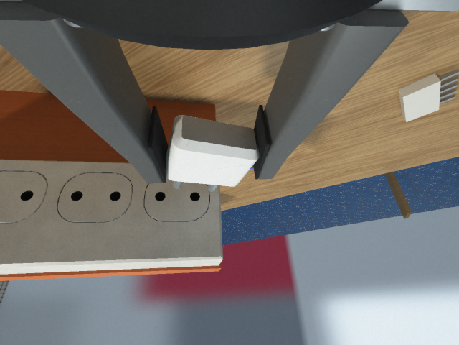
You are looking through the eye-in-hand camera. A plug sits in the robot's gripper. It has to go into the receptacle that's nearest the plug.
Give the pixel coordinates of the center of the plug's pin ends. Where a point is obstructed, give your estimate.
(194, 187)

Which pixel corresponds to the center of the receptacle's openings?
(177, 196)

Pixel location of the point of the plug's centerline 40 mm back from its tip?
(215, 144)

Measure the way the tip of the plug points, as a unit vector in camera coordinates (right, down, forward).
[-0.34, 0.49, 0.80]

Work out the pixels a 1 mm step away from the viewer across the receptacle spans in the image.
1.6

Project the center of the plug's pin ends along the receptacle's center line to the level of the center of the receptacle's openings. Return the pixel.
(193, 191)

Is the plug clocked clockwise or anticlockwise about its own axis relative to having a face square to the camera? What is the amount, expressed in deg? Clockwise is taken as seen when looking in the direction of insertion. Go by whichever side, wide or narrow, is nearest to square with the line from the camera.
anticlockwise, 23 degrees

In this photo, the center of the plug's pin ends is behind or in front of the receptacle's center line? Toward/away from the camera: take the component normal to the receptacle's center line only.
behind

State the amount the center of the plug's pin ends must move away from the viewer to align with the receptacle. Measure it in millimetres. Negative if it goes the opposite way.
-2.8

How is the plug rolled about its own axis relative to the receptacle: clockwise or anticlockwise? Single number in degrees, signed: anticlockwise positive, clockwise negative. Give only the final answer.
1

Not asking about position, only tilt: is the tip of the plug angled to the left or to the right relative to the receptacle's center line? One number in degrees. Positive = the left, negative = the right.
12
